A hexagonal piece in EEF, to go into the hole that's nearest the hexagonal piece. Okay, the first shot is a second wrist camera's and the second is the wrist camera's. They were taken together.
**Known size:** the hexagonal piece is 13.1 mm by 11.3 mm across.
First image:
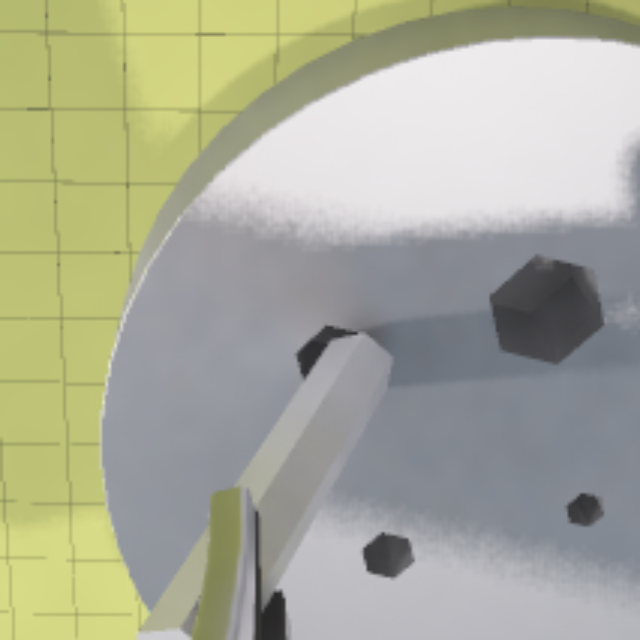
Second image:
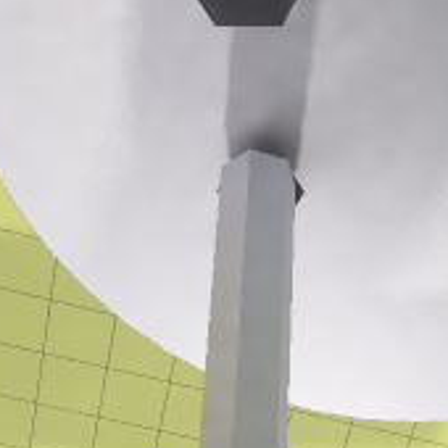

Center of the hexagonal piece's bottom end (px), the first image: (359, 364)
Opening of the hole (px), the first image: (336, 363)
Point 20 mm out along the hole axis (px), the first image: (343, 409)
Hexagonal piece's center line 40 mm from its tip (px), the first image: (285, 485)
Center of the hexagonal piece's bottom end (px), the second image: (258, 176)
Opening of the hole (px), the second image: (260, 191)
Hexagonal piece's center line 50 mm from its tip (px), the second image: (244, 428)
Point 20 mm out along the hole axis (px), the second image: (248, 246)
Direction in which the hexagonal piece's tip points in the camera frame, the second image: [-0.02, -0.83, 0.56]
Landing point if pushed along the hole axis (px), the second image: (260, 170)
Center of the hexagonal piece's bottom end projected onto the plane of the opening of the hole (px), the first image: (358, 358)

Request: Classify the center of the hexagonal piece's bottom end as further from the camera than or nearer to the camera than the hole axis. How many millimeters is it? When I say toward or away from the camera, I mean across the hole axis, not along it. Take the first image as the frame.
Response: 0 mm

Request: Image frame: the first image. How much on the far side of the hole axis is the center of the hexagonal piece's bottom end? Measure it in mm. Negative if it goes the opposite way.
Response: 0

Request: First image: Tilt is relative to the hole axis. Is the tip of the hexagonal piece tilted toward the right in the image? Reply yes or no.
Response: yes

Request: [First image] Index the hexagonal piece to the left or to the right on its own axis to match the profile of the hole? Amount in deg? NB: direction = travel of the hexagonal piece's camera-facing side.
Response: Left, 23°

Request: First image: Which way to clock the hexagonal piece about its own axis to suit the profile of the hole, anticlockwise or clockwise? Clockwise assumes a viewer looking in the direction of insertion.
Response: Anticlockwise

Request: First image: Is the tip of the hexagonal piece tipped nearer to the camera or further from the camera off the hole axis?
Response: Nearer

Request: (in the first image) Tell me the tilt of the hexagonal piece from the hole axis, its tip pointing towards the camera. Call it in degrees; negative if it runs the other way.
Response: 3
